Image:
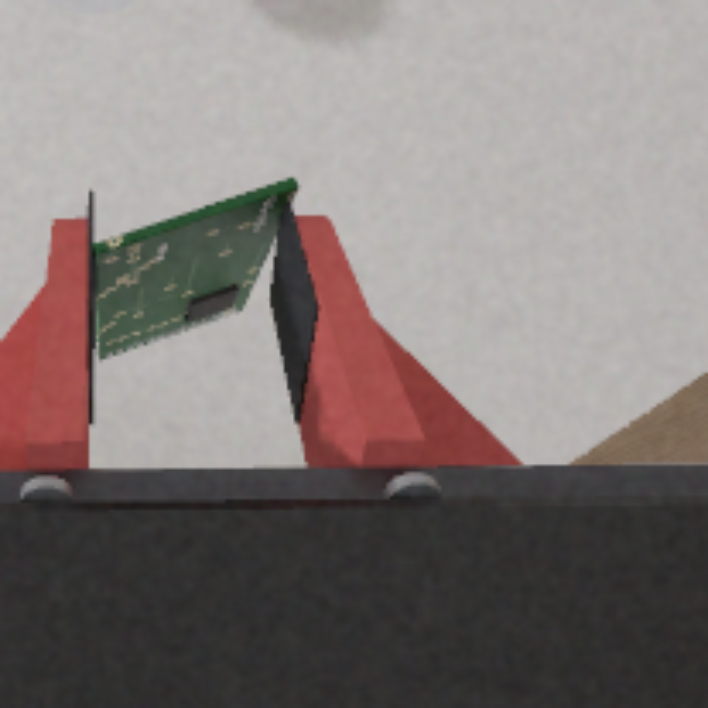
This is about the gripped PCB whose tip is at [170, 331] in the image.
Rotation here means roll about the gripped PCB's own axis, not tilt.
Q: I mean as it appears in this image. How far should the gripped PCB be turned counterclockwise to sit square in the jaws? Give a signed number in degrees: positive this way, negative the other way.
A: -19
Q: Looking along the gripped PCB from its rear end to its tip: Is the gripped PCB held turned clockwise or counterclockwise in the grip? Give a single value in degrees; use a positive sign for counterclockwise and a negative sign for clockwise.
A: 19
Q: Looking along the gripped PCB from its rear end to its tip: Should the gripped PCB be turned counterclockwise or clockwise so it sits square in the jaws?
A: clockwise
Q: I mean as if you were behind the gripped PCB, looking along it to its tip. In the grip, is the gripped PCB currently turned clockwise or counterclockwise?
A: counterclockwise
